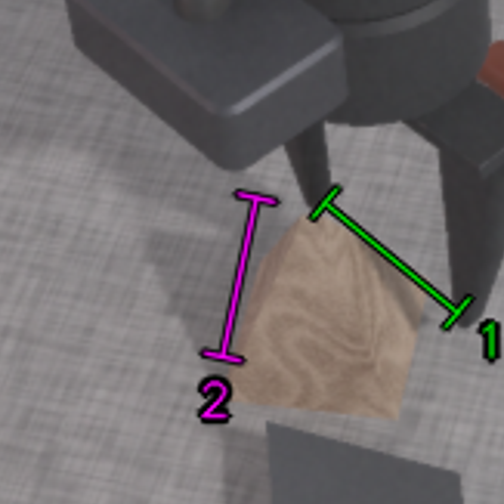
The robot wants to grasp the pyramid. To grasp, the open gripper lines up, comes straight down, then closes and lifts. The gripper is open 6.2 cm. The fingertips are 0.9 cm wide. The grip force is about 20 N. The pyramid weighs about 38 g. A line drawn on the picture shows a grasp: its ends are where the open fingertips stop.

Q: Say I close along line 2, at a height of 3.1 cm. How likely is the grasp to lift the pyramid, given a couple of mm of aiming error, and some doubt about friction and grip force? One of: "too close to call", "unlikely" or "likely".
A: unlikely
